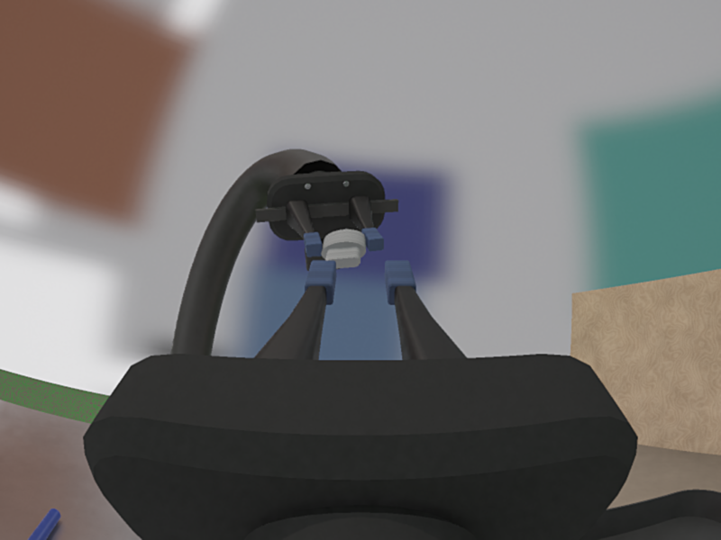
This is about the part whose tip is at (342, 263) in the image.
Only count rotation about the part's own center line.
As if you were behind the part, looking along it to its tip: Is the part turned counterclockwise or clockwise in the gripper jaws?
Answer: Clockwise

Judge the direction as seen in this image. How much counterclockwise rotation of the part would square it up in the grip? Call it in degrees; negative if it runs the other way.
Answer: -5

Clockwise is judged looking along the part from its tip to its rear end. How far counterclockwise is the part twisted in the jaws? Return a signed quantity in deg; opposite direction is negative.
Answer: 5
